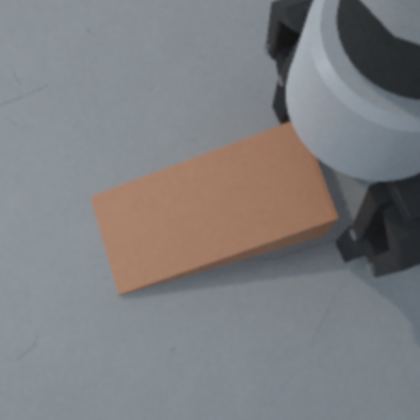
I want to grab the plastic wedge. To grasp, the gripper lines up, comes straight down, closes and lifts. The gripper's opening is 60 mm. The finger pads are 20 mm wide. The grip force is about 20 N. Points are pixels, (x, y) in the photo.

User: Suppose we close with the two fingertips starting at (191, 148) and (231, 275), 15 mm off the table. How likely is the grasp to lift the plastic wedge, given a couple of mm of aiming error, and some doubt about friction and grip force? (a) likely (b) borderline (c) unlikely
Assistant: a
